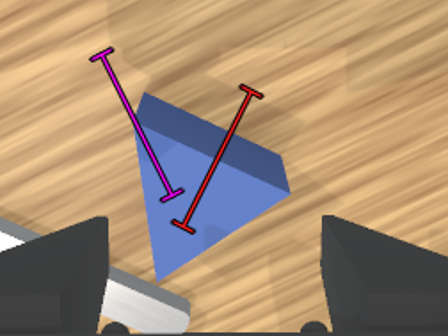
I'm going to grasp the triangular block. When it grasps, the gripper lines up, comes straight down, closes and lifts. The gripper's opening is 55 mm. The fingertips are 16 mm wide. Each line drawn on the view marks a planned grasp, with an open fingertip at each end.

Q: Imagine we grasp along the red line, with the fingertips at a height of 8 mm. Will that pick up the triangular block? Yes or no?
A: No
